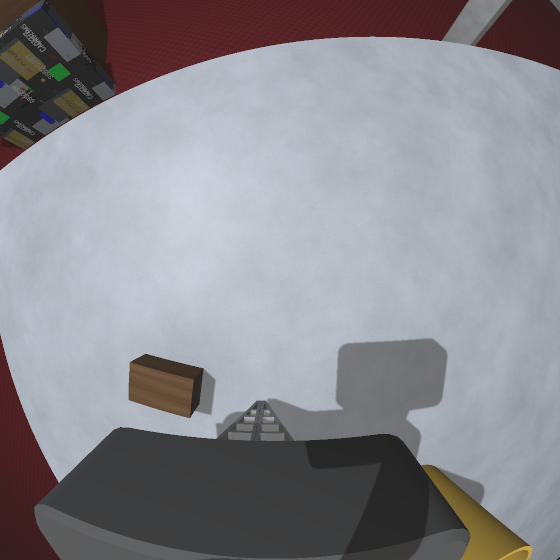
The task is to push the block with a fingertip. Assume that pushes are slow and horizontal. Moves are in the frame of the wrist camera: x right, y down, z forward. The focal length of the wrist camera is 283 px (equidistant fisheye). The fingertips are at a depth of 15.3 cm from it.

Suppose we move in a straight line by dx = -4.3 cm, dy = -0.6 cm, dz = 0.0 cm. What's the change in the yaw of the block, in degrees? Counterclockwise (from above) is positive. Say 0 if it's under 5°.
0

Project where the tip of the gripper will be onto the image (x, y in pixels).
(189, 396)
